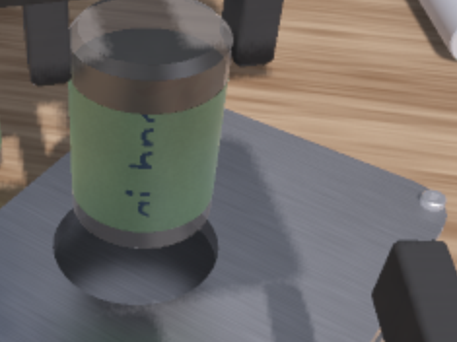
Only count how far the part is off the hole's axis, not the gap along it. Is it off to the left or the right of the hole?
right
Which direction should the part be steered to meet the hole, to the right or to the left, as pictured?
It should be steered to the left.
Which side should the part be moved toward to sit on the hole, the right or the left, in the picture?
left
